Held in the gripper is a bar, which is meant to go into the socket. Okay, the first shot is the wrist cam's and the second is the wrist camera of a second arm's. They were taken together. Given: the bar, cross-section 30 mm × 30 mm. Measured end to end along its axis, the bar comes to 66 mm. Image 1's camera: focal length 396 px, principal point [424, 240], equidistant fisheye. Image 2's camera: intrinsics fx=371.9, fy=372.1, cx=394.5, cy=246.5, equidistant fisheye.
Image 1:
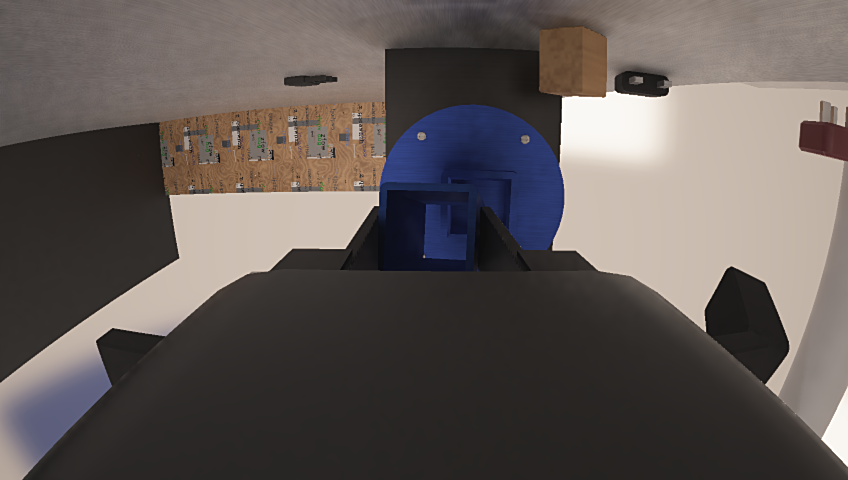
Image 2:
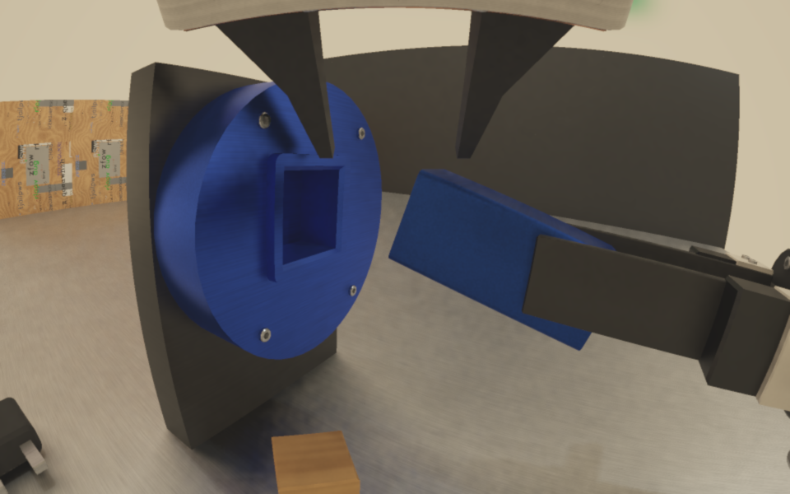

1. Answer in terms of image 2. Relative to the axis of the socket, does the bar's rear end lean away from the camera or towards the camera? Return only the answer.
away
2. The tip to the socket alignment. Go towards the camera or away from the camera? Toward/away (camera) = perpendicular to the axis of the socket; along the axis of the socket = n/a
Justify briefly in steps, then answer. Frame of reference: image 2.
Image 2: tip at [418, 210], socket at [315, 214]
Image 1: tip at [451, 232], socket at [478, 208]
Let g be the gap along the axis, d the offset away from image 2's camera, and s the offset downward in image 2
s ≈ -6.1 mm
In image 2 it looks 33.6 mm out along the axis: 0.79 g + 0.61 d + 0.02 s = 33.6
In image 1 it looks -13.4 mm across the axis (right is positive): -0.96 d + 0.26 s = -13.4
Solving: g = 33.2 mm, d = 12.3 mm
Final answer: towards
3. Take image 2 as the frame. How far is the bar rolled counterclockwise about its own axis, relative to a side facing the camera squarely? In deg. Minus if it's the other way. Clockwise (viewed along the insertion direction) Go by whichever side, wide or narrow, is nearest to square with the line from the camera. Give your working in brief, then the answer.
Across its tip, its midline runs from [403, 250] to [434, 169]
Square to the camera, that would run from [400, 251] to [436, 170]
So it's rolled about 13° counterclockwise
Final answer: 13
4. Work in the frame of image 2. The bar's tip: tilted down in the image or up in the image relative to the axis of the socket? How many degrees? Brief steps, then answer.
Tip at [418, 210]
30 mm back along its center line: [500, 248]
If it were straight, that would be at [506, 223]
The difference has a component of 25.1 px down in the image
At about 3.16 px/mm, that's 25.1 / 3.16 = 7.9 mm
Its rear end leans asin(7.9 / 30) = 15° that way, so its tip points up in the image
Final answer: 15 degrees up
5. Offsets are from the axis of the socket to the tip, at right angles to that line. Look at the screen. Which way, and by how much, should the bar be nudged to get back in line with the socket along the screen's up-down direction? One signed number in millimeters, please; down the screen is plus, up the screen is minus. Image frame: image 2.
+6.1 mm
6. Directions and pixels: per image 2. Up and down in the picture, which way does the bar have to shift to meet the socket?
Down
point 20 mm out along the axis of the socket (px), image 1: [479, 218]
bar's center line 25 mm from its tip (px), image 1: [444, 232]
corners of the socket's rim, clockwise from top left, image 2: [287, 170], [342, 169], [339, 248], [286, 266]
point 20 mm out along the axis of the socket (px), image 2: [364, 221]
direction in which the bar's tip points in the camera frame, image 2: [-0.87, -0.42, 0.27]
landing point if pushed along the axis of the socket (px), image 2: [337, 200]
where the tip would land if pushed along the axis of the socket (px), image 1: [454, 215]
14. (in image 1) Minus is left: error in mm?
-13.1 mm
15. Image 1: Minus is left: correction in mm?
13.1 mm
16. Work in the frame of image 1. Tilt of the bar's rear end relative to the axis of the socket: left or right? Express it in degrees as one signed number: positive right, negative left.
-4
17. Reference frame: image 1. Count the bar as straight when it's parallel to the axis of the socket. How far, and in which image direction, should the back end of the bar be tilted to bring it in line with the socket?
4° to the right
